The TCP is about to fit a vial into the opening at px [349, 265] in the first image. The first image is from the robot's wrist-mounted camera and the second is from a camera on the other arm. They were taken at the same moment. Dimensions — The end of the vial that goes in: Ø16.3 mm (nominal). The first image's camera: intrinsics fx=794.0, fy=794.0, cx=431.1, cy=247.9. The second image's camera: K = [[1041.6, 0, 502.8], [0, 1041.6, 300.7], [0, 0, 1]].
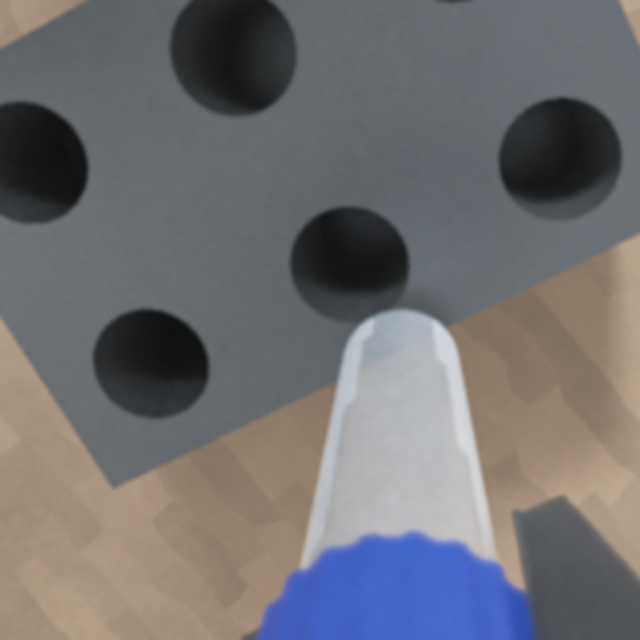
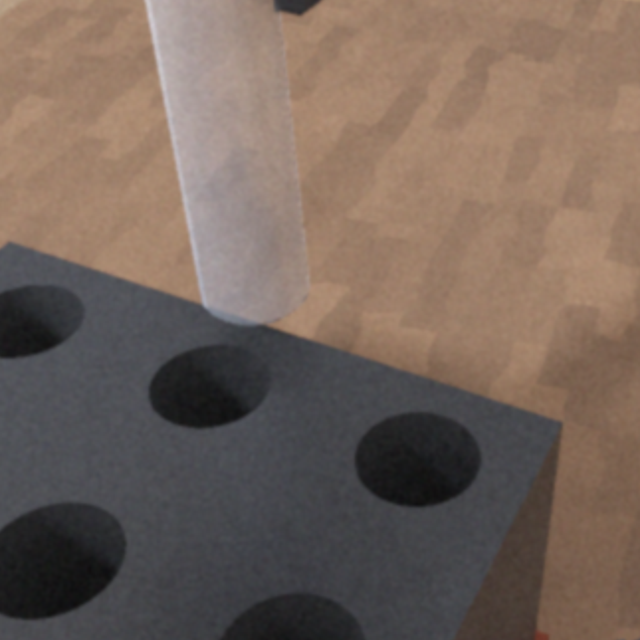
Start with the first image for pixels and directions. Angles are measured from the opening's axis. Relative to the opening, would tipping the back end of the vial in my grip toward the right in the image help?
No
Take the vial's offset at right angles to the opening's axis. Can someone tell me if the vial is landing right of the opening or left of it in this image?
It's landing right of it.
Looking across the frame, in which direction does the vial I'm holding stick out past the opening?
To the right.
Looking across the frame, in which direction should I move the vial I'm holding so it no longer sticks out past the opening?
To the left.
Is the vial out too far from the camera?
Yes
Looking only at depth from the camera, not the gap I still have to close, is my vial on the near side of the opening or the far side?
It's on the far side.
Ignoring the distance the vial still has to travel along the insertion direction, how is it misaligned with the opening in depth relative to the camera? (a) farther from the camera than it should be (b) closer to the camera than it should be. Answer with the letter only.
a
